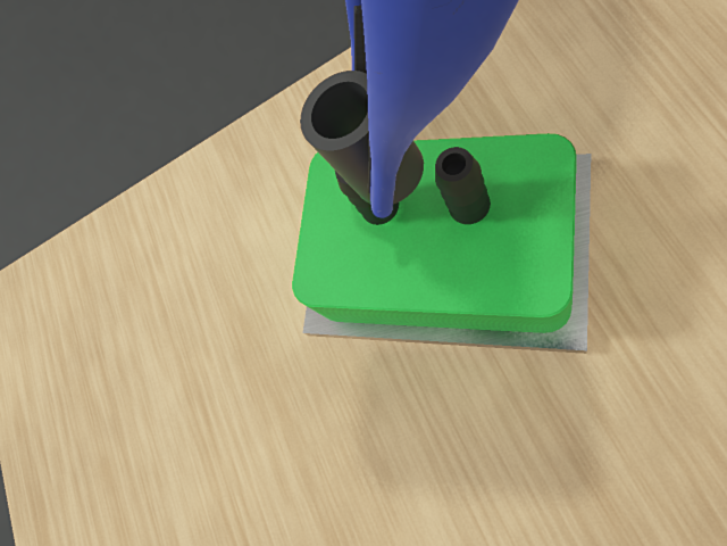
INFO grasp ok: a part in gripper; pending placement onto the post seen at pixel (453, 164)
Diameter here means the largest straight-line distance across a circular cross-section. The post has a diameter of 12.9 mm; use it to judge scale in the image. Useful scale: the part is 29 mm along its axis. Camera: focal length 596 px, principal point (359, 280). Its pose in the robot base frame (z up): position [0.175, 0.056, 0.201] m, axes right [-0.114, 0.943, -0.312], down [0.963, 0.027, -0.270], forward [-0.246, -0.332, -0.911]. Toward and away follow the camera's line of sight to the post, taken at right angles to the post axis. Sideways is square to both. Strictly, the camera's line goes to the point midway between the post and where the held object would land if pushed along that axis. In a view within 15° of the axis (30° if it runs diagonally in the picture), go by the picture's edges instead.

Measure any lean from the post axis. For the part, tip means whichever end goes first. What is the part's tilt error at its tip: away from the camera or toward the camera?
The tip is off by 3° toward the camera.

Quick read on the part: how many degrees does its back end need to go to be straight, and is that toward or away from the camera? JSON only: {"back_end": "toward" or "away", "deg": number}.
{"back_end": "toward", "deg": 3}

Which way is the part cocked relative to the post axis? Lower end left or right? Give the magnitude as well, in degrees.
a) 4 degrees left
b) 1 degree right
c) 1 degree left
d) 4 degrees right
d

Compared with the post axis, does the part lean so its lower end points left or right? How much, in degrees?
Right, 4 degrees

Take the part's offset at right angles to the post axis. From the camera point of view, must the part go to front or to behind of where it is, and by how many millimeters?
To behind, 0.6 mm

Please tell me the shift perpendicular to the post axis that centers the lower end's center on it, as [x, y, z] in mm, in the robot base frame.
[-8.0, 13.4, 0.0]

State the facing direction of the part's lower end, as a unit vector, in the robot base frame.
[0.02, 0.09, -1.00]

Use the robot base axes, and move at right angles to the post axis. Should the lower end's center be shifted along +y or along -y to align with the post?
+y

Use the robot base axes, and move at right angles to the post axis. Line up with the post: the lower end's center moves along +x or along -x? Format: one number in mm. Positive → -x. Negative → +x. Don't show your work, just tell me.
8.0

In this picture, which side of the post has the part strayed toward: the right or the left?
It has strayed toward the left.

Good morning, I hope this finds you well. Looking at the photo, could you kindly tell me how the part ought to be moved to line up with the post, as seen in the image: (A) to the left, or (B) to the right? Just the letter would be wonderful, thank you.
B

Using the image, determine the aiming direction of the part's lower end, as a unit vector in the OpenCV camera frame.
[0.39, 0.29, 0.87]

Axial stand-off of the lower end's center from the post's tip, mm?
13.2 mm

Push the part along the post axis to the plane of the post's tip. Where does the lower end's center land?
(401, 193)

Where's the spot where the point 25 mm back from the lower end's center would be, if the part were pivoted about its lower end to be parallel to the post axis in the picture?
(356, 119)
